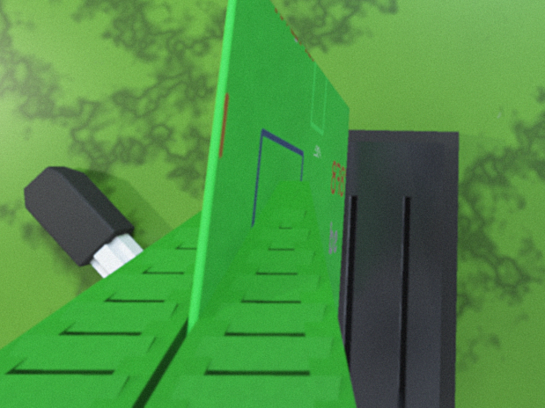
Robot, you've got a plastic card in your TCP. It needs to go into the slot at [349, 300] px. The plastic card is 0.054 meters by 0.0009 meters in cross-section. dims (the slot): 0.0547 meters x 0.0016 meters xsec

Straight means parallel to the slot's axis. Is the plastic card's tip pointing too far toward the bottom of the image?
Yes

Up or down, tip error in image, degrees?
Down 6°

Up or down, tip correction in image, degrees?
Up 6°

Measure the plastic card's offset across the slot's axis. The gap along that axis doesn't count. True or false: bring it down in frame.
True

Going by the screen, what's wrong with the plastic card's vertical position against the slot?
It's high

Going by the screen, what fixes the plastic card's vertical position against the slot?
Bring it lower
